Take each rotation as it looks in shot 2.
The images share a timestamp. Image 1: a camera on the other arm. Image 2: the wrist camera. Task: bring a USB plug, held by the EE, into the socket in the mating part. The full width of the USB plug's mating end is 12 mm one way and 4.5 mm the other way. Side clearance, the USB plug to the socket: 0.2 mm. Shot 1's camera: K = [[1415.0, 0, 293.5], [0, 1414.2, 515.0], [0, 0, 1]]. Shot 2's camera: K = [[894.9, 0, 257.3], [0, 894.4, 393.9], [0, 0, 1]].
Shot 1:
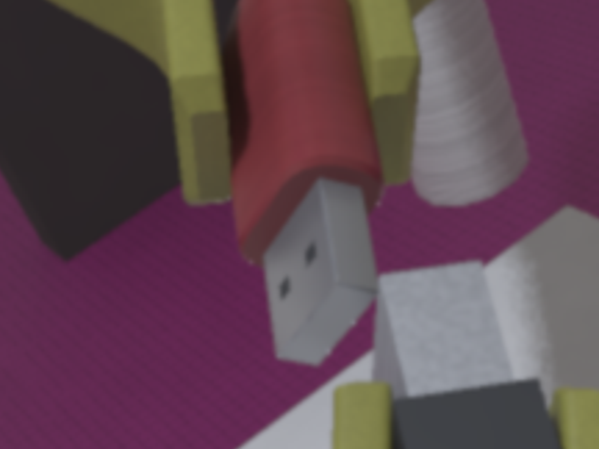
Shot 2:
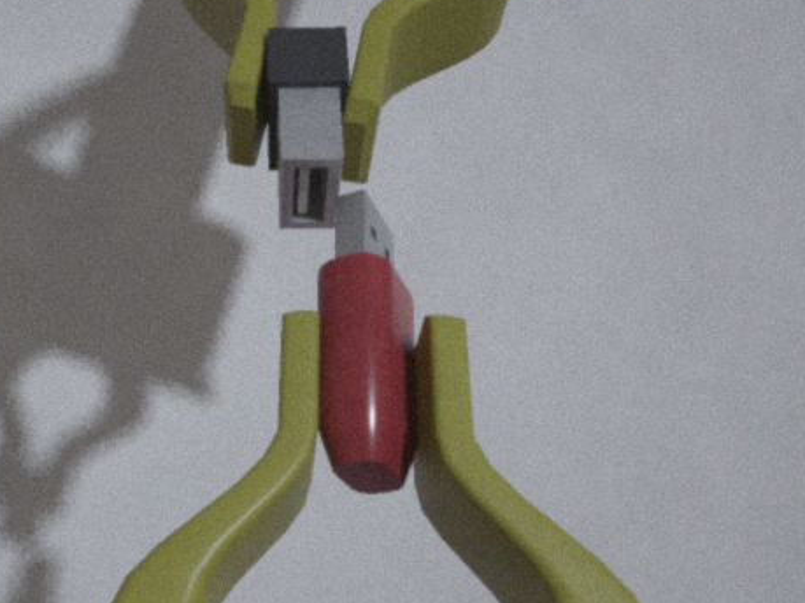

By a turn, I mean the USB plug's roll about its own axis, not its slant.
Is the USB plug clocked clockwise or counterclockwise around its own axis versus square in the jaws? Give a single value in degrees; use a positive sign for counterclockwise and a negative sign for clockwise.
27
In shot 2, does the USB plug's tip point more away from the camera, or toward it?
away
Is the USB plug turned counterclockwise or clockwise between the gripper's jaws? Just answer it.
counterclockwise
